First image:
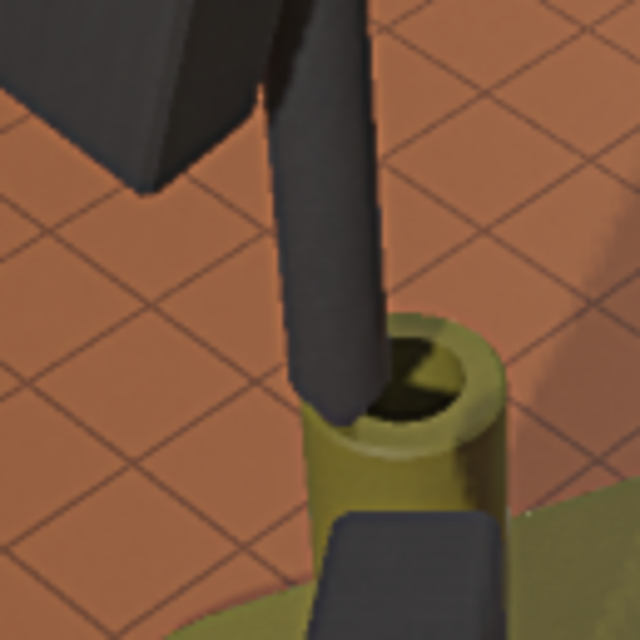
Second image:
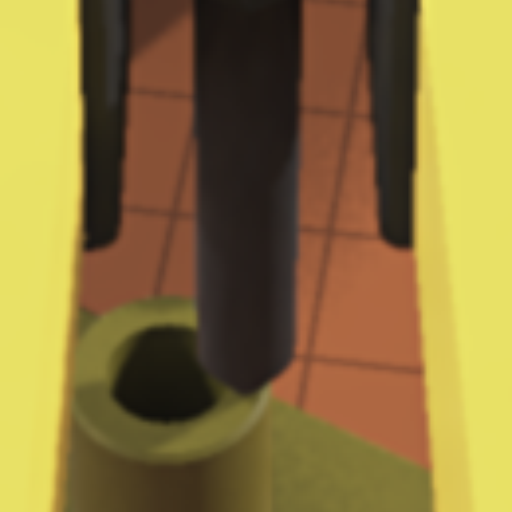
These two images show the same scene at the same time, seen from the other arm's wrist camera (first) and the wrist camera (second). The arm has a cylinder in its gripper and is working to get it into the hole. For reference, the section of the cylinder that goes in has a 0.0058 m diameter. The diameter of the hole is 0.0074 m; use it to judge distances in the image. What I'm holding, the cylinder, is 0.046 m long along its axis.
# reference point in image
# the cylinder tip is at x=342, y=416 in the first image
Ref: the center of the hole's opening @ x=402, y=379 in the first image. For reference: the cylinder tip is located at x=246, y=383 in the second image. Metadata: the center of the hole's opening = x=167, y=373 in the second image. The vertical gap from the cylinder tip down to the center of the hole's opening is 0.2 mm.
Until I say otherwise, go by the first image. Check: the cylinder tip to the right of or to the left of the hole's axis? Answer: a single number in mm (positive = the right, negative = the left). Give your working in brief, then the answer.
Tip at x=342, y=416, hole at x=402, y=379
Gap along the axis ≈ 0.2 mm
Pushed straight in, it lands at x=342, y=418
Its miss has a component of 62.4 px to the left
Scale that way ≈ 17.15 px/mm
Offset = 62.4 / 17.15 = 3.6 mm
So: -3.6
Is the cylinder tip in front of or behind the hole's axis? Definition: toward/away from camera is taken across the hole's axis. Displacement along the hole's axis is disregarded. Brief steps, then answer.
The first image: tip at x=342, y=416, hole at x=402, y=379
The second image: tip at x=246, y=383, hole at x=167, y=373
Let g be the gap along the axis, d the offset away from the first image's camera, and s the offset to the right in the first image
s ≈ -3.6 mm
In the first image it looks -2.0 mm out along the axis: 0.72 g + 0.7 d + 0.01 s = -2.0
In the second image it looks -0.7 mm out along the axis: 0.61 g - 0.49 d + 0.63 s = -0.7
Solving: g = 0.2 mm, d = -3.0 mm
So: In front
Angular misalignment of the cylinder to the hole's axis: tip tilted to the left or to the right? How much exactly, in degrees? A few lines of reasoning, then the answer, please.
Tip at x=342, y=416
20 mm back along its center line: x=323, y=153
If it were straight, that would be at x=324, y=152
The difference has a component of 1.2 px to the left
At about 18.72 px/mm, that's 1.2 / 18.72 = 0.1 mm
Its top leans asin(0.1 / 20) = 0° that way
So: 0°
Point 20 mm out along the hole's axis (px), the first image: x=389, y=116
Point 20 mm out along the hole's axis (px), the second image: x=161, y=151
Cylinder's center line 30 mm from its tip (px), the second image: x=248, y=36
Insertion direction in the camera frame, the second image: [-0.01, 0.73, 0.69]
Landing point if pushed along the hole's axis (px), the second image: x=246, y=384
